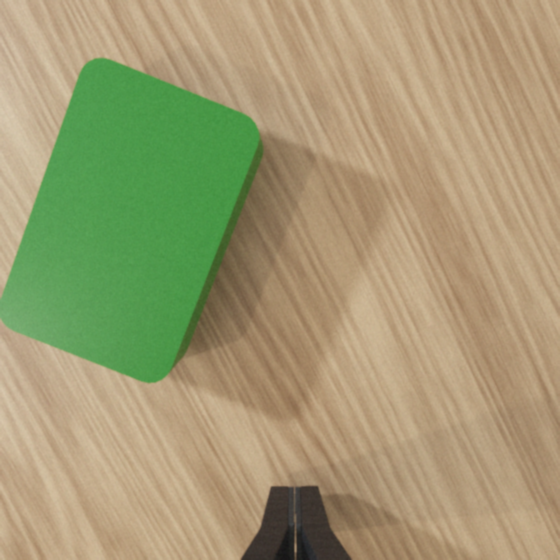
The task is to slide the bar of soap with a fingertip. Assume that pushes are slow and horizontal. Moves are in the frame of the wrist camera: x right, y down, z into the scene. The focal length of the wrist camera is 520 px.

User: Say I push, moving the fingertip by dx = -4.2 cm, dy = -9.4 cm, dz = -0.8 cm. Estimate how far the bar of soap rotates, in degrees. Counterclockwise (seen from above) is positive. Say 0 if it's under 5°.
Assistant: 0
